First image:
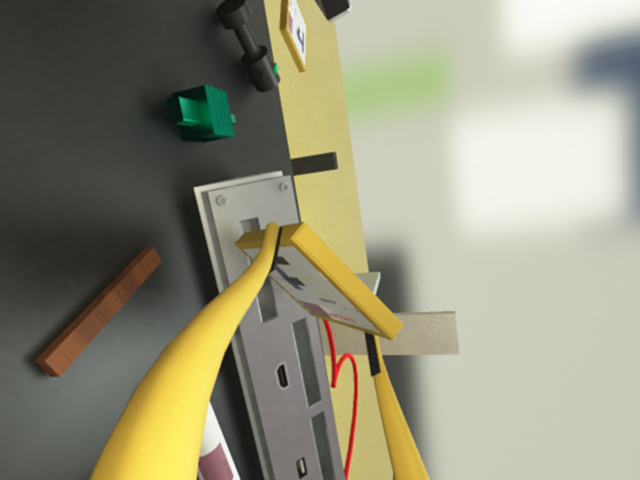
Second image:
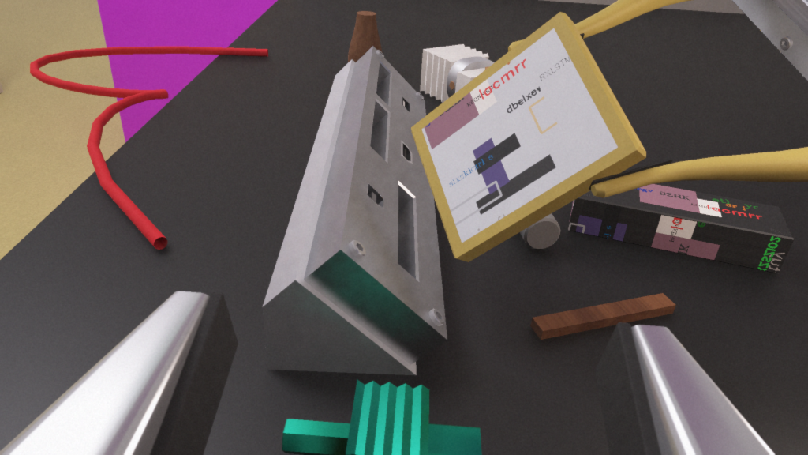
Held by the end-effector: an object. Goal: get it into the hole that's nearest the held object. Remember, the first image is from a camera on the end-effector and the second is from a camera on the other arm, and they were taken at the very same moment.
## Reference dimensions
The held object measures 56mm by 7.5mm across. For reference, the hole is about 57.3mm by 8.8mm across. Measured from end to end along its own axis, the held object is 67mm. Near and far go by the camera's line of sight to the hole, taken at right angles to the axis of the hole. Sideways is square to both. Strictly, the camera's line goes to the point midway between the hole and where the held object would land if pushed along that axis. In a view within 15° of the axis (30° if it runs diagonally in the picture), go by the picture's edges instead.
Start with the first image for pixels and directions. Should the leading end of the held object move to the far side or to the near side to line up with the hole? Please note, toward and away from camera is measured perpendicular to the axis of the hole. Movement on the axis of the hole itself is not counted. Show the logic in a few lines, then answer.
The first image: leading end at [278, 275], hole at [260, 271]
The second image: leading end at [436, 193], hole at [407, 226]
Let g be the gap along the axis, d the offset away from the first image's camera, and s the offset downward in the first image
s ≈ -2.3 mm
In the first image it looks 9.3 mm out along the axis: 0.43 g + 0.9 d + 0.01 s = 9.3
In the second image it looks 15.4 mm out along the axis: 0.94 g + 0.1 d + 0.33 s = 15.4
Solving: g = 16.9 mm, d = 2.3 mm
Answer: Near side
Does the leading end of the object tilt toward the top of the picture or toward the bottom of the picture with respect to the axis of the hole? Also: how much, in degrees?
Down, 7 deg
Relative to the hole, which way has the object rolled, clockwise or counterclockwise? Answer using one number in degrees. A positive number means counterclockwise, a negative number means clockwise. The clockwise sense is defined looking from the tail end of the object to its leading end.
+32
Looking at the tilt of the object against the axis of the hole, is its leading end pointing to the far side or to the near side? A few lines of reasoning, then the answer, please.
Leading end at [278, 275]
50 mm back along its center line: [328, 281]
If it were straight, that would be at [332, 301]
The difference has a component of 11.7 px to the near side
At about 2.07 px/mm, that's 11.7 / 2.07 = 5.7 mm
Its tail end leans asin(5.7 / 50) = 7° that way, so its leading end points to the far side
Answer: Far side
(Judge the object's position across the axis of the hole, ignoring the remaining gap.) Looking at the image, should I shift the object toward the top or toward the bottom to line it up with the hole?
Shift it toward the bottom of the image.
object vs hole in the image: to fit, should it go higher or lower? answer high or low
low
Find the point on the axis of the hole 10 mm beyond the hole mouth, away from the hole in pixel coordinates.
[267, 275]
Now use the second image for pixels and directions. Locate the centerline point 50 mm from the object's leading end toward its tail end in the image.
[555, 111]
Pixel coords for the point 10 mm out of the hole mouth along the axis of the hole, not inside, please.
[428, 210]
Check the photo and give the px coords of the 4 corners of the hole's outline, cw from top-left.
[399, 183], [414, 197], [417, 279], [399, 263]
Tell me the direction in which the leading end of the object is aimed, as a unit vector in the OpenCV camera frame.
[-0.73, 0.49, 0.49]
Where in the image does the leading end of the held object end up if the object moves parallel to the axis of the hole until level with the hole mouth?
[401, 220]
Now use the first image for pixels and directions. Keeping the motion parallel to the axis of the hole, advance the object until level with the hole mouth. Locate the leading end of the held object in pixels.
[265, 269]
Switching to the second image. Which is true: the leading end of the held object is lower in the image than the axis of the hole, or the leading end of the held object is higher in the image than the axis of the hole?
Higher
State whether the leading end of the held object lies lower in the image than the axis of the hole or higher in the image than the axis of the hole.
Higher
